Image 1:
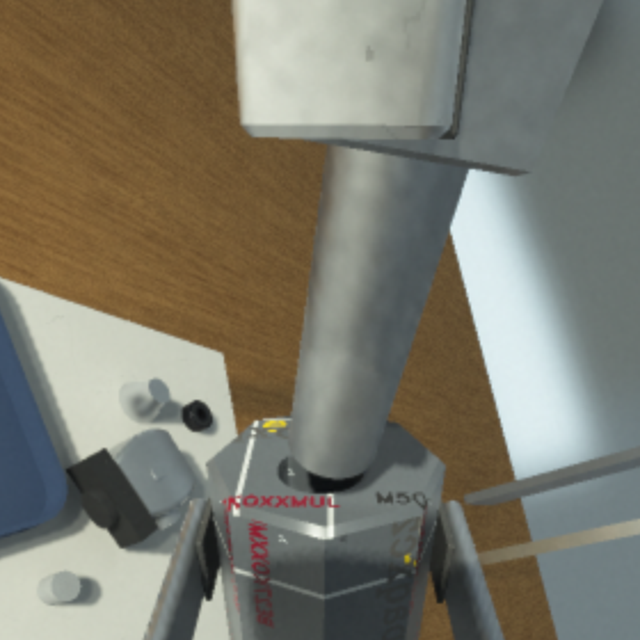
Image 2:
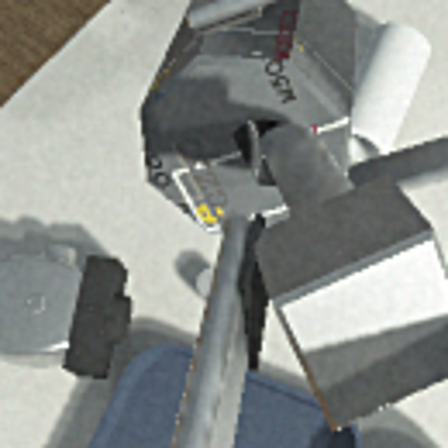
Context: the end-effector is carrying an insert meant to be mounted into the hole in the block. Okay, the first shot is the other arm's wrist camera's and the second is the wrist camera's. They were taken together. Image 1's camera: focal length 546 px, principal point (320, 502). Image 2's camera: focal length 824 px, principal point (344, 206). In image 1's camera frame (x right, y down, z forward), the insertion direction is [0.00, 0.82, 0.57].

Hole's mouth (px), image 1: (320, 469)
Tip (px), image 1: (332, 443)
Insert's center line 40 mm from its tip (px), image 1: (381, 230)
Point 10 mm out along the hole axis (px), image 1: (320, 426)
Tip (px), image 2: (289, 160)
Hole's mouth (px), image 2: (266, 153)
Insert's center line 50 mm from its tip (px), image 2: (340, 256)
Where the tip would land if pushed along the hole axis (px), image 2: (293, 136)
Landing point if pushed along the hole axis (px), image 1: (331, 490)
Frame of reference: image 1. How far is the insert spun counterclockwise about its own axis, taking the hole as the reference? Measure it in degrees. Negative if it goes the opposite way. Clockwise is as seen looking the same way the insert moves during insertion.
-1
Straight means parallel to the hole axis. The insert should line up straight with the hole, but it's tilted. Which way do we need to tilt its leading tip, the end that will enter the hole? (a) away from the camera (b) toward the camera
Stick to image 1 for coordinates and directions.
b
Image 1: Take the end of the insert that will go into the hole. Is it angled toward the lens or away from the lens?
Away from the lens
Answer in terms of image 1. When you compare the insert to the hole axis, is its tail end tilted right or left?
Right
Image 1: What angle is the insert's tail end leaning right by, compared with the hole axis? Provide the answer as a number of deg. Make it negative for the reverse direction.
8
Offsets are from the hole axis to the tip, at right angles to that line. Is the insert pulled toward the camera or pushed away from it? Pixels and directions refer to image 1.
pulled
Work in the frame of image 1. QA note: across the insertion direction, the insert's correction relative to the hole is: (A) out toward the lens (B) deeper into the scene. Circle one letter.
B
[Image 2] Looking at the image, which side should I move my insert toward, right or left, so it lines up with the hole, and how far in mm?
Left, 5.3 mm
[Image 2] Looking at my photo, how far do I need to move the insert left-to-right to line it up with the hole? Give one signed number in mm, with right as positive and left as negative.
-5.3 mm
